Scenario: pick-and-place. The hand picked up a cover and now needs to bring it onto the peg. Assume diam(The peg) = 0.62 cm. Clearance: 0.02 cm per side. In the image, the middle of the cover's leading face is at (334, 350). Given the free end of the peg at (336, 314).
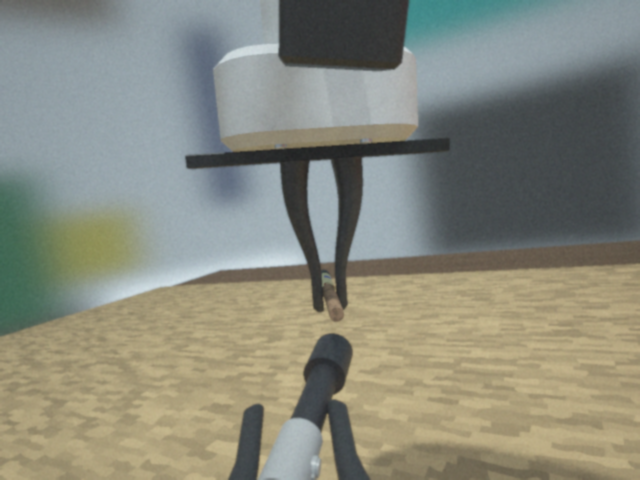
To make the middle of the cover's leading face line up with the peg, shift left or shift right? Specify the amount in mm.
Right, 4.8 mm

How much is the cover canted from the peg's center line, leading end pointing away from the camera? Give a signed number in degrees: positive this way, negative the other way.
0

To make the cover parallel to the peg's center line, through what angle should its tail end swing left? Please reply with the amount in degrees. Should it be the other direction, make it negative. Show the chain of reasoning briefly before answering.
Leading end at (334, 350)
50 mm back along its center line: (290, 466)
If it were straight, that would be at (360, 451)
The difference has a component of 72.1 px left
At about 4.58 px/mm, that's 72.1 / 4.58 = 15.7 mm
Its tail end leans asin(15.7 / 50) = 18° that way, so its leading end points right
Answer: -18

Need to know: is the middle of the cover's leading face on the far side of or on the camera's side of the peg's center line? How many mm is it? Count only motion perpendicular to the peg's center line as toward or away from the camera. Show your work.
Leading end at (334, 350), peg at (336, 314)
Gap along the axis ≈ 24.3 mm
Pushed straight on, it lands at (327, 323)
Its miss has a component of 6.0 px away from the camera
Scale that way ≈ 2.33 px/mm
Offset = 6.0 / 2.33 = 2.6 mm
Answer: Far side, 2.6 mm

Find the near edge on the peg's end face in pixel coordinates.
(334, 307)

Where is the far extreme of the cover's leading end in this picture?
(339, 367)

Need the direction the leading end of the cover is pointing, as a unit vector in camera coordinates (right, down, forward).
[0.23, -0.24, 0.94]

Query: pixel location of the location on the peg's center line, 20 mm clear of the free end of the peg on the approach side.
(343, 334)

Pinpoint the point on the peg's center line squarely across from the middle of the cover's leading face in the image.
(345, 339)
